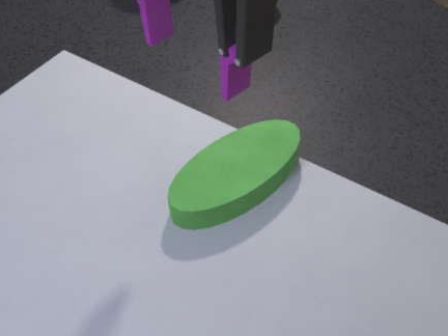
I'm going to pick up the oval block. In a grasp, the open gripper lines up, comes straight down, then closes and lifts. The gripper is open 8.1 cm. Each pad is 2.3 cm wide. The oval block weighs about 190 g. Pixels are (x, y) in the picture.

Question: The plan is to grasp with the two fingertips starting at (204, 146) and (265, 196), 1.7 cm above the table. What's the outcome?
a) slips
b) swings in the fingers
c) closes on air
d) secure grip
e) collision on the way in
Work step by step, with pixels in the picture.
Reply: Way in: clear.
The fingers overlap it by 1.1 cm from their tips.
Width at the pads: 6.5 cm
Once gripped, the pads press on it head-on.
Weight: about 190 g
Center of mass: (237, 171), 0.3 cm horizontally from the middle of where it's gripped
The pads can hold that.
Answer: d
